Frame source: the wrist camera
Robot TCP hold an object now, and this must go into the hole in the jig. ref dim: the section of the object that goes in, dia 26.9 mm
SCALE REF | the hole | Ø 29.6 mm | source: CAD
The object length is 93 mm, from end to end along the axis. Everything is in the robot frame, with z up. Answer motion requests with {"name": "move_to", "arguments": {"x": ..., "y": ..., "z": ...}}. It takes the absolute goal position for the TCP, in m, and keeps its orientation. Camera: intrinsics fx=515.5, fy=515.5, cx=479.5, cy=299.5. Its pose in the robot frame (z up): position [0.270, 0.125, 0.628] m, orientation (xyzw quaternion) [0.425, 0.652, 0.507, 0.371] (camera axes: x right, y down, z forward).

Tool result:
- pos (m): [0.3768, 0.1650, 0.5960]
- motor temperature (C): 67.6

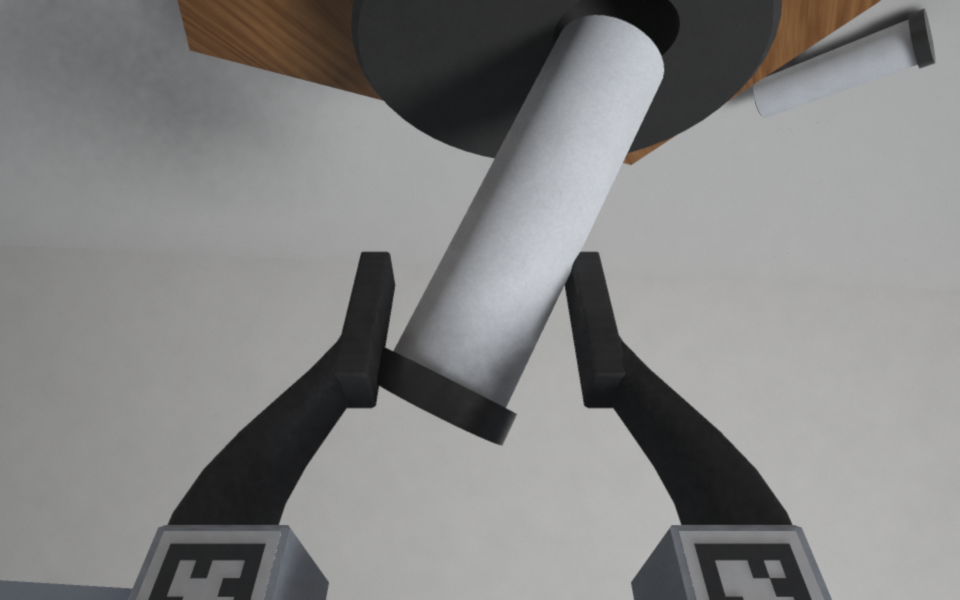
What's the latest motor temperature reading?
67.6 C
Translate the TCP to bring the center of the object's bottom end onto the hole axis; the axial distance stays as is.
{"name": "move_to", "arguments": {"x": 0.3754, "y": 0.1651, "z": 0.5960}}
